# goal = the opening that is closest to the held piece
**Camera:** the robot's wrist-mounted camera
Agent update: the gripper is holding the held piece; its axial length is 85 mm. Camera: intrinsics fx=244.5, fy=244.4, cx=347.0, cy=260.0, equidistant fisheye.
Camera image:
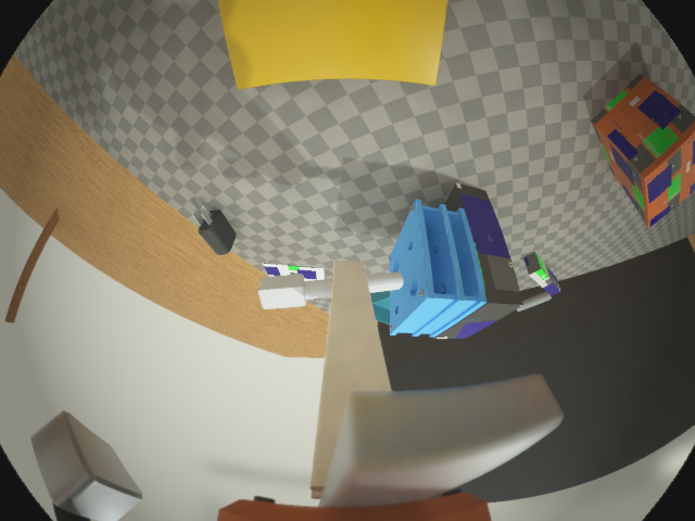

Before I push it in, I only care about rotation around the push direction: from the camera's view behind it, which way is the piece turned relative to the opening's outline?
Counterclockwise
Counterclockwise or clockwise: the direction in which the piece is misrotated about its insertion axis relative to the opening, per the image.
counterclockwise
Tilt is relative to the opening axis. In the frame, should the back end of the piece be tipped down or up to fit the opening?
up
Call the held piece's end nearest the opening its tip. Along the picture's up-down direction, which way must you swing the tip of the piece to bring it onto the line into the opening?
Downward
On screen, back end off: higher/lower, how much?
Lower, 12.0°
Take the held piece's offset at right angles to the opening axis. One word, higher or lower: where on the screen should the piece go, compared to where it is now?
lower
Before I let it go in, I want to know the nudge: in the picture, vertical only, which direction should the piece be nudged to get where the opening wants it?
Down
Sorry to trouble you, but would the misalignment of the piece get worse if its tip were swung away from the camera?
Yes
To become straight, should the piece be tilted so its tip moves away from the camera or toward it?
It should be tilted so its tip moves toward the camera.
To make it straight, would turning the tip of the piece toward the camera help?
Yes
